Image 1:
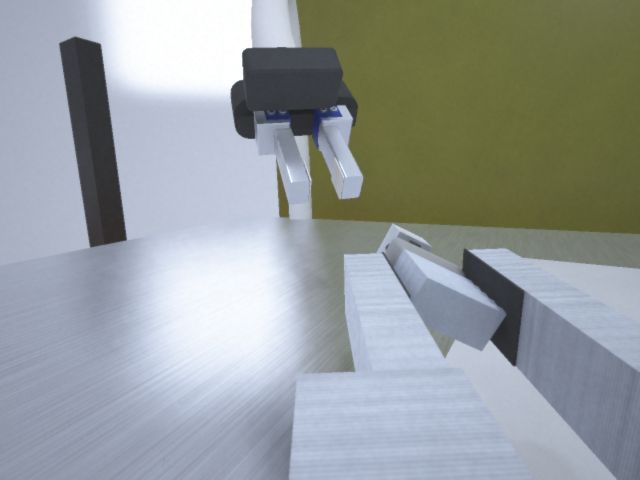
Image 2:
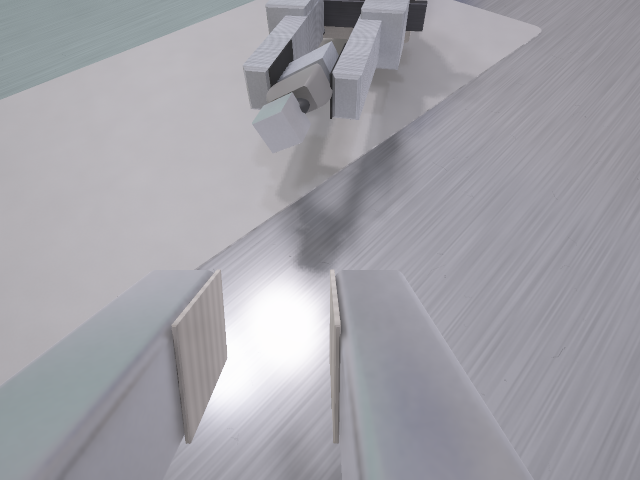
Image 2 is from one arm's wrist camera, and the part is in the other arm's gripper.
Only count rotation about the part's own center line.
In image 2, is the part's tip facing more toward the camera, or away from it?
Toward

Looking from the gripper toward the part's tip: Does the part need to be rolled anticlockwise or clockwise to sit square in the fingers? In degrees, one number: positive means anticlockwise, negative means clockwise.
+28

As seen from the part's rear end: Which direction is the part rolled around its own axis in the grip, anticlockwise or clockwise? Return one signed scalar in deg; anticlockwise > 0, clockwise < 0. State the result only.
-28
